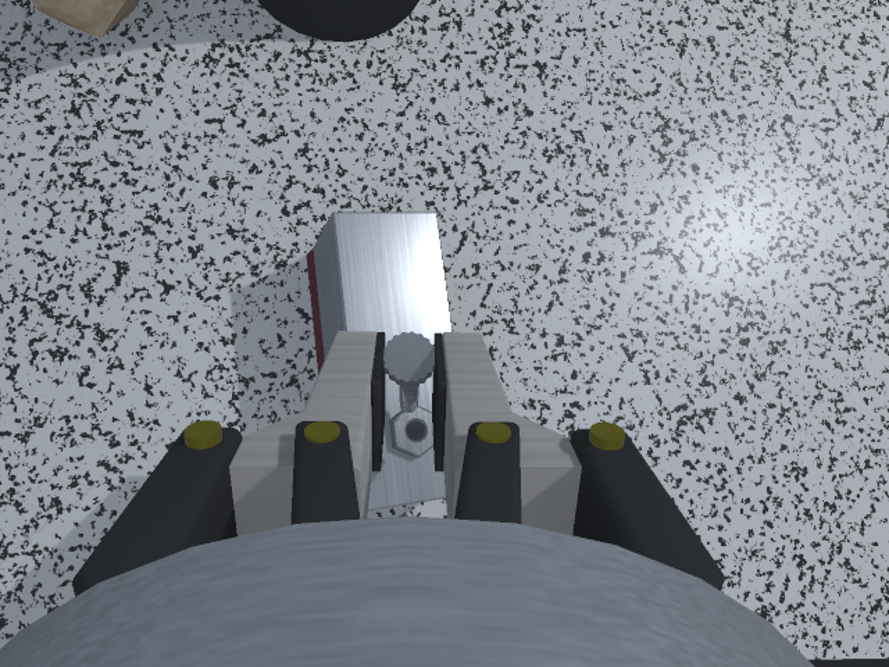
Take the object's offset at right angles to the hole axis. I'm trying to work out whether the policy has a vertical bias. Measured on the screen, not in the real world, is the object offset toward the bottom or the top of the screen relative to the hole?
Top
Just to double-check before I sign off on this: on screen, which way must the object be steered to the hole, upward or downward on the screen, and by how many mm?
Downward, 5.8 mm
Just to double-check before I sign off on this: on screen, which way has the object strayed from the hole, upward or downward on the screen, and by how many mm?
Upward, 5.8 mm
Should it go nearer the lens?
No
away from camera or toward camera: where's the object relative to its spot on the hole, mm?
toward camera, 1.8 mm
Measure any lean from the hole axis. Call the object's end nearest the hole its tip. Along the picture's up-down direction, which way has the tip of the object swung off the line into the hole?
Downward
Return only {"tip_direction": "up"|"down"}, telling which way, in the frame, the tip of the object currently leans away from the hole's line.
{"tip_direction": "down"}
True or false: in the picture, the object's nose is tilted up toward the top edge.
False
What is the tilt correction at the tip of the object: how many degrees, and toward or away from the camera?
14° toward the camera
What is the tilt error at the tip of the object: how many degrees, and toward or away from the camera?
14° away from the camera
